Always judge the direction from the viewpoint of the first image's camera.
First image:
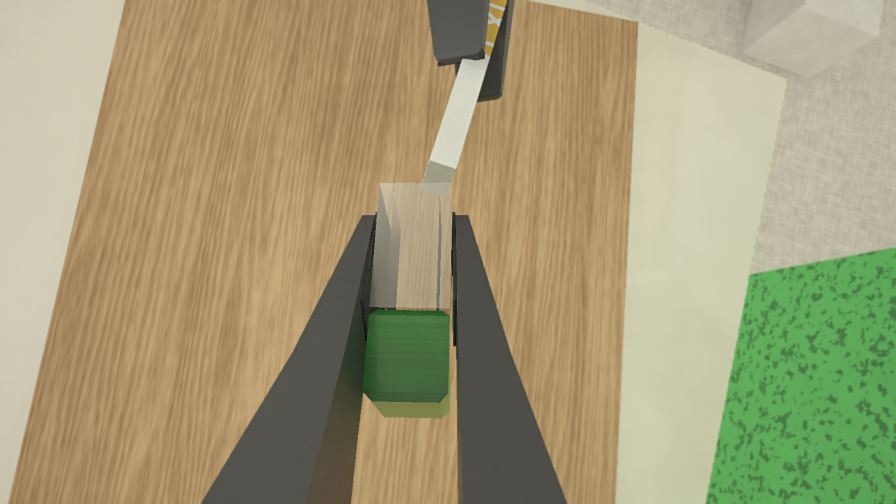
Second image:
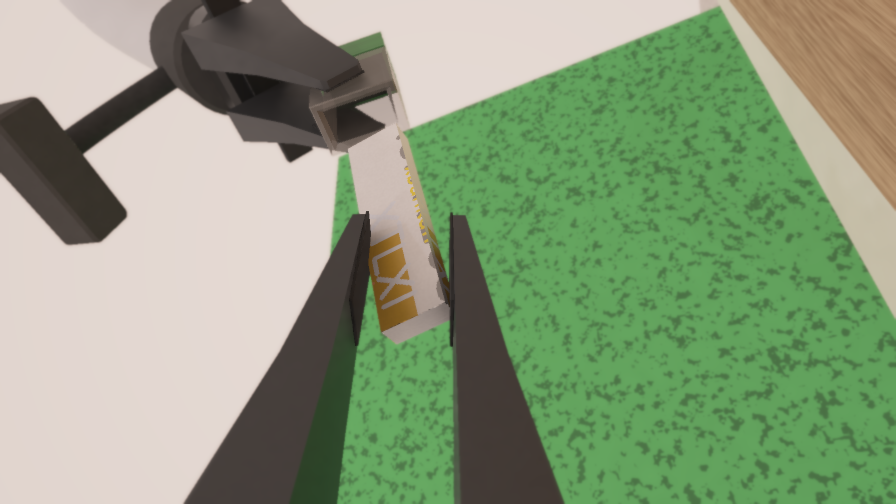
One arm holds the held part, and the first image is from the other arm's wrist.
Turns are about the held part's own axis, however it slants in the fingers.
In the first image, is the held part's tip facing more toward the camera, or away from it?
Toward
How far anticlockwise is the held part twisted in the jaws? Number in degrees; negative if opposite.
-26.2
